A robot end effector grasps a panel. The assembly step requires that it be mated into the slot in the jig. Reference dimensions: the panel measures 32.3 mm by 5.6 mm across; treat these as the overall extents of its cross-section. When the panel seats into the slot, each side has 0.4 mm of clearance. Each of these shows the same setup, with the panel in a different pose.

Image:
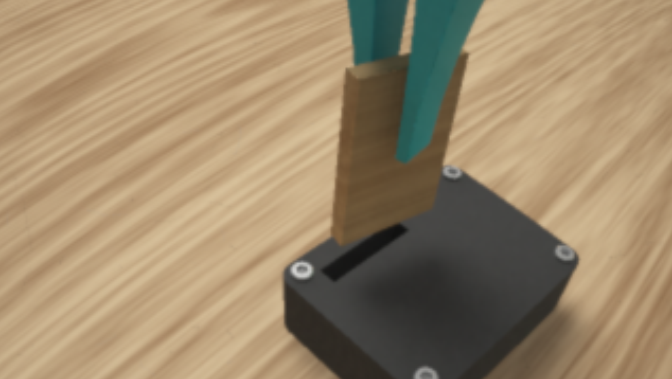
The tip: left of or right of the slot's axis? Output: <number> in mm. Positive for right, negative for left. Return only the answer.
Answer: 3.8
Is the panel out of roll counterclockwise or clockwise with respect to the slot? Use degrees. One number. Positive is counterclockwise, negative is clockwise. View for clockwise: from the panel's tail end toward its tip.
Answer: -11
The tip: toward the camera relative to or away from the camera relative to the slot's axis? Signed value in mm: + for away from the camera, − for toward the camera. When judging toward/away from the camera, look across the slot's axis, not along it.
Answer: -2.0
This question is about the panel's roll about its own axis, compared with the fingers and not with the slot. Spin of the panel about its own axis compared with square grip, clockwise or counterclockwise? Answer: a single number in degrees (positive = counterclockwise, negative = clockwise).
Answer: -19
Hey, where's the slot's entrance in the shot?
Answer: [366, 249]
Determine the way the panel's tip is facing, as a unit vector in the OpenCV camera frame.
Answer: [-0.09, 0.57, 0.82]

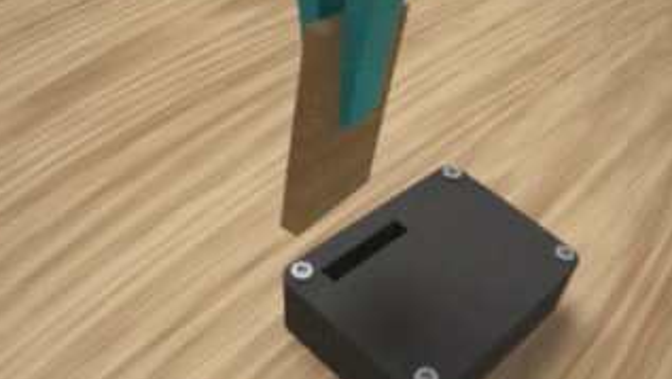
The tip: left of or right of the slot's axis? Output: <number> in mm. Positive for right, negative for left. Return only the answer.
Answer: -12.4
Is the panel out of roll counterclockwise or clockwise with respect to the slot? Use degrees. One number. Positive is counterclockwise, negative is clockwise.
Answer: 11
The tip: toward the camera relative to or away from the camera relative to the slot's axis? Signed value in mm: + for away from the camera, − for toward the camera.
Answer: -11.3
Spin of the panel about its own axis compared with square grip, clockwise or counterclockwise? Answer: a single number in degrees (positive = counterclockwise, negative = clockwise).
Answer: 0
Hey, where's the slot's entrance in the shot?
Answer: [366, 249]
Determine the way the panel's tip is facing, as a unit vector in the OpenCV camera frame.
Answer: [-0.17, 0.62, 0.76]

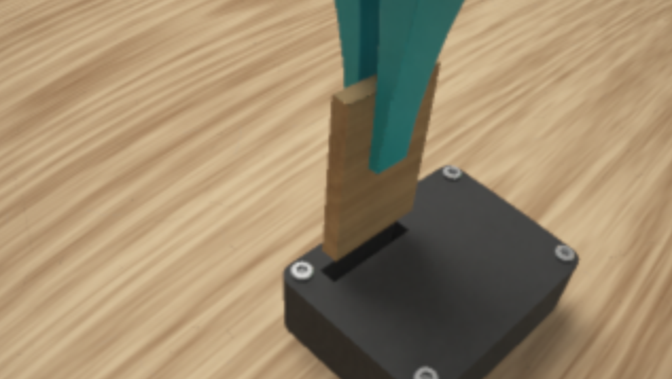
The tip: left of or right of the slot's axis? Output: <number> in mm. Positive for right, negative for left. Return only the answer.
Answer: 0.0
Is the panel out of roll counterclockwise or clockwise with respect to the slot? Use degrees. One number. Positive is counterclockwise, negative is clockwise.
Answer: 0
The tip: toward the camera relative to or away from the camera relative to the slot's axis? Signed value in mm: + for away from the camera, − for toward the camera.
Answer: 0.0
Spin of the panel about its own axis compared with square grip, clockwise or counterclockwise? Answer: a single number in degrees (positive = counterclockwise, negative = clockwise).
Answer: 0
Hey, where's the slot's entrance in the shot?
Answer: [366, 249]
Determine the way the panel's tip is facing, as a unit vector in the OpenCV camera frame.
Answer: [-0.08, 0.55, 0.83]

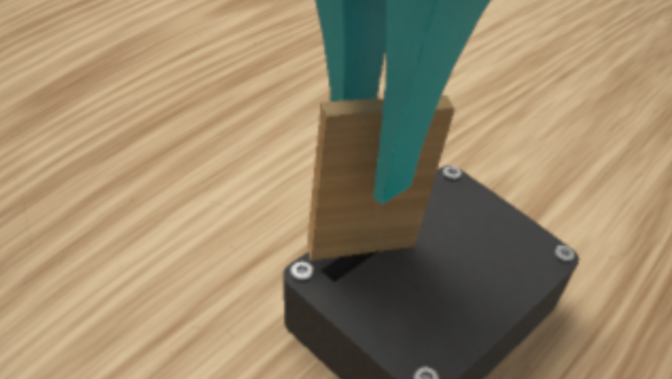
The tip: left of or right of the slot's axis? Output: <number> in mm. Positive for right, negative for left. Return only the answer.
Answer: -1.6
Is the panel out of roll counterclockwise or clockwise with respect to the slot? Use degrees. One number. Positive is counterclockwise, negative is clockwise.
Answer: -29
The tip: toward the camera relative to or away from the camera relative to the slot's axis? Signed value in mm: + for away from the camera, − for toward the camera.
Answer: -2.4
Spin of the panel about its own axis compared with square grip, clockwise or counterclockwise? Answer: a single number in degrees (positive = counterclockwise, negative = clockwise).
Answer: -29
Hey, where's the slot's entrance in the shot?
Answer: [366, 249]
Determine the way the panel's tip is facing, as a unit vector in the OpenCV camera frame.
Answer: [-0.12, 0.51, 0.85]

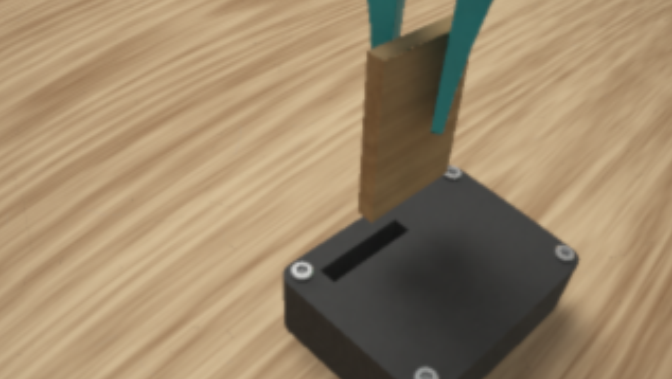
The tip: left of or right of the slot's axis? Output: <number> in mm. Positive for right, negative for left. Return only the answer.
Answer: 8.5
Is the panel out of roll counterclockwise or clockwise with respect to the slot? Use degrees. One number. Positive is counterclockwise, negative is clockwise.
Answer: -1
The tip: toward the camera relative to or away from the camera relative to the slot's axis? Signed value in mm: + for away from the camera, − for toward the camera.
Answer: 7.5
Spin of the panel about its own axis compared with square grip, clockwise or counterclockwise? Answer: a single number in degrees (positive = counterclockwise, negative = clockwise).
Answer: -31
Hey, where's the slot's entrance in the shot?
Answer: [366, 249]
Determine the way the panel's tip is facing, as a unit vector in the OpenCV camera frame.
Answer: [-0.04, 0.52, 0.85]

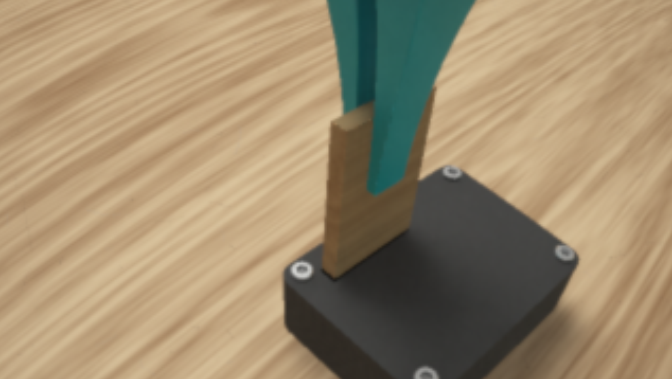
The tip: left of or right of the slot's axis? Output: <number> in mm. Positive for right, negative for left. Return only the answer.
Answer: 0.2
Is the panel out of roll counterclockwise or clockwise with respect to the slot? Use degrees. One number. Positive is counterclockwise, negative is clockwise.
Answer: 0
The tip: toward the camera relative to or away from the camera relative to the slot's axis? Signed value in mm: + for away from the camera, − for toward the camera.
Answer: -0.2
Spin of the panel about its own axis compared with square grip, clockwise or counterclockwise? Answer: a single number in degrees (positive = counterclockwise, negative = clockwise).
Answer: 0
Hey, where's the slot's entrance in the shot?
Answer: [366, 249]
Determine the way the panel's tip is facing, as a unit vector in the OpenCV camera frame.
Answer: [-0.08, 0.55, 0.83]
